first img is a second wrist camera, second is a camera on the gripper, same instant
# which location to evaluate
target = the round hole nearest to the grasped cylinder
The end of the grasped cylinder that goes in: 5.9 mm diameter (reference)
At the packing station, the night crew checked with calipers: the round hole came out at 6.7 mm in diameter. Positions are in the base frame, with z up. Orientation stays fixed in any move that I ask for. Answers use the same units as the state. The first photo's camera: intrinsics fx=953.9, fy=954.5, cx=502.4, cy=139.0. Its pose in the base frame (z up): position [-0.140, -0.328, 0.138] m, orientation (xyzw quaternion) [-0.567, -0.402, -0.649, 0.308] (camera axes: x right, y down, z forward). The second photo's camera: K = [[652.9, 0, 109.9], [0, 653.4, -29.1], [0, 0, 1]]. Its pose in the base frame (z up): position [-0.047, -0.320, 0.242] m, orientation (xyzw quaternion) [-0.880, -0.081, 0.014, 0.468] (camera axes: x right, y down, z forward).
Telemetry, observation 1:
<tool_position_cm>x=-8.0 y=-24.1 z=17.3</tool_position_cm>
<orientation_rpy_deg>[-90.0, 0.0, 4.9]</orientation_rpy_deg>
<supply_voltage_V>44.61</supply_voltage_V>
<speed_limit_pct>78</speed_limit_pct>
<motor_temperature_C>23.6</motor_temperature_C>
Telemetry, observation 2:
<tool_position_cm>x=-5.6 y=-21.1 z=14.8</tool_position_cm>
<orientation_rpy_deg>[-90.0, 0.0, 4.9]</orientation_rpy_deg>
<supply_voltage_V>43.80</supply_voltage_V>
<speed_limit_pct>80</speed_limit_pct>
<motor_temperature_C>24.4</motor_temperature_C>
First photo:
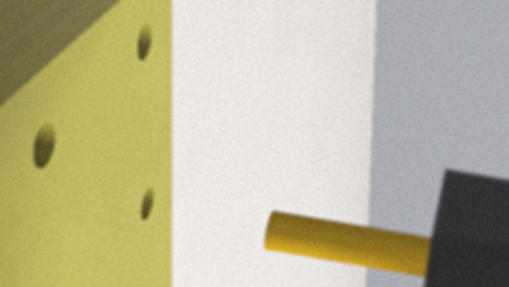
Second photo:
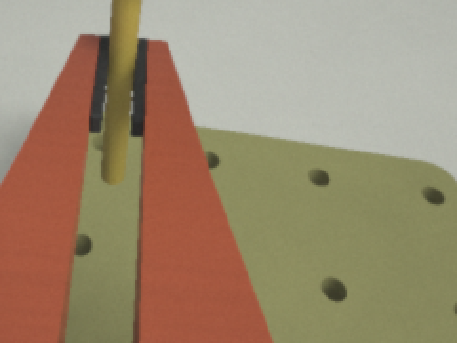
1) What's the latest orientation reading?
[-90.0, 0.0, 4.9]
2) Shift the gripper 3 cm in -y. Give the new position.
x=-5.6 y=-24.1 z=14.8
